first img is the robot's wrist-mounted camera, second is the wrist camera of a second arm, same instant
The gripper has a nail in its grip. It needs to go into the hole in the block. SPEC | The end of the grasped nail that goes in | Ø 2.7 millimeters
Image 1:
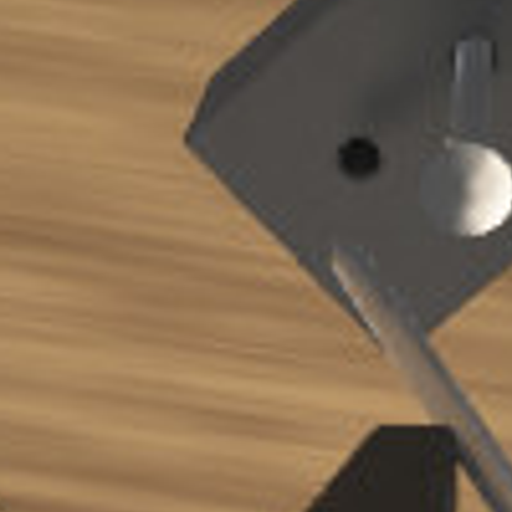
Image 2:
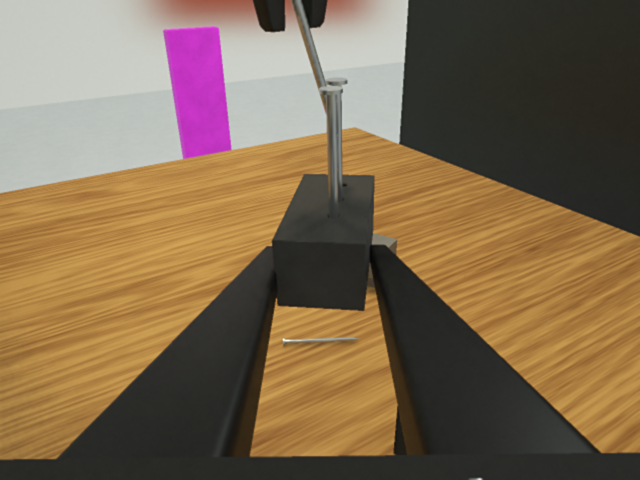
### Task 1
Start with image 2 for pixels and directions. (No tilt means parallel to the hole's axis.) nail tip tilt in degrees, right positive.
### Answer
14.8

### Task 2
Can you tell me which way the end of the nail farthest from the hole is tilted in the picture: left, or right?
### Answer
Left

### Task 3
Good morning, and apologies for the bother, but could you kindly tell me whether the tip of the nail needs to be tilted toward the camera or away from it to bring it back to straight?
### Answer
Toward

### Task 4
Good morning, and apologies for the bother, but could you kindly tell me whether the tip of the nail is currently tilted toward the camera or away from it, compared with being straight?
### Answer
Away

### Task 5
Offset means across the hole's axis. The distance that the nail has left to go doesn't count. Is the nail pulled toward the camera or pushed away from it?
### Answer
pushed

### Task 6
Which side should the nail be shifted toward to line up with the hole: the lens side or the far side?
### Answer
the lens side

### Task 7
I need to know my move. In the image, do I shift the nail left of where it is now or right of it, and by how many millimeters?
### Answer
Right of it, 1 mm
